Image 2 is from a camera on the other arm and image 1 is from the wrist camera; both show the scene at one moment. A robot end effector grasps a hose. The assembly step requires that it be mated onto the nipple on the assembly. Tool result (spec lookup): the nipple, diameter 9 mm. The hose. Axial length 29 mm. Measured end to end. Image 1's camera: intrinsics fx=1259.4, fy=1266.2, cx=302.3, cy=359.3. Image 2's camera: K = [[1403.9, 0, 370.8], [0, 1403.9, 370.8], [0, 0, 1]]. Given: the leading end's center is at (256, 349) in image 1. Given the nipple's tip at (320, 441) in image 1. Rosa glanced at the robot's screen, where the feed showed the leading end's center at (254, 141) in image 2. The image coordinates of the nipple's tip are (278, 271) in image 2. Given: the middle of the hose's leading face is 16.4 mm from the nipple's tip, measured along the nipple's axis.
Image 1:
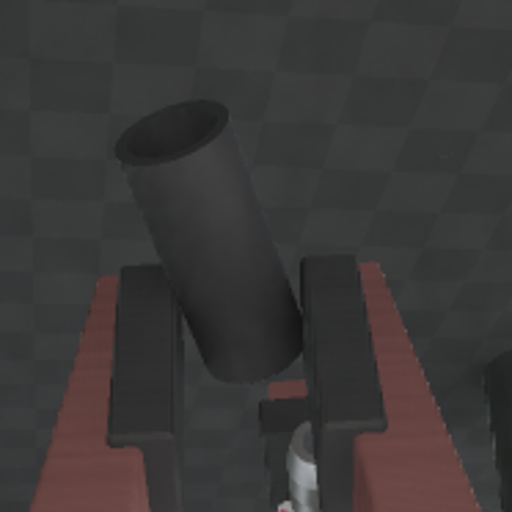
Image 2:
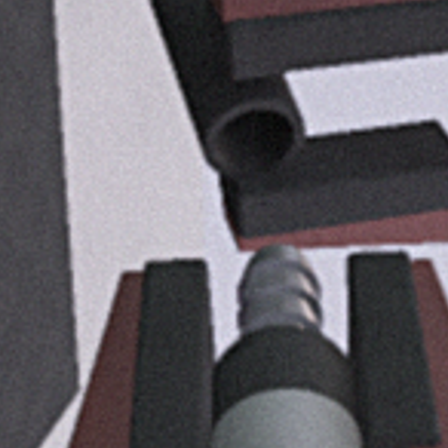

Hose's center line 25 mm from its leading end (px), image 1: (183, 163)
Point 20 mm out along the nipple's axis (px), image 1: (311, 337)
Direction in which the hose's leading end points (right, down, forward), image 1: [0.28, 0.75, 0.60]
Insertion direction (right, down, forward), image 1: [0.06, 0.62, 0.78]
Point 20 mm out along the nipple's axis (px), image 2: (273, 173)
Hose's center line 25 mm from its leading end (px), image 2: (203, 8)
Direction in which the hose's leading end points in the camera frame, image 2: [0.30, 0.75, -0.59]
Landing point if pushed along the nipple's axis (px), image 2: (257, 221)
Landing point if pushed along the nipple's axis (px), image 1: (267, 433)

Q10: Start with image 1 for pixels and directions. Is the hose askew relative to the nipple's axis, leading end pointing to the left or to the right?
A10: Right

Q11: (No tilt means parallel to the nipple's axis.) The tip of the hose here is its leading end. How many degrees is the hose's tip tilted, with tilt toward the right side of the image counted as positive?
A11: 12°

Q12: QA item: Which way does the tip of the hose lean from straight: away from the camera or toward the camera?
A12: The tip leans 14° toward the camera.

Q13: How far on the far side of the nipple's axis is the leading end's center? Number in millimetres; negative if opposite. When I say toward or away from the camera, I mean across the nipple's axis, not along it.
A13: 2.1

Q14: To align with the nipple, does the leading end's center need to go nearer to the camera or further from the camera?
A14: Nearer
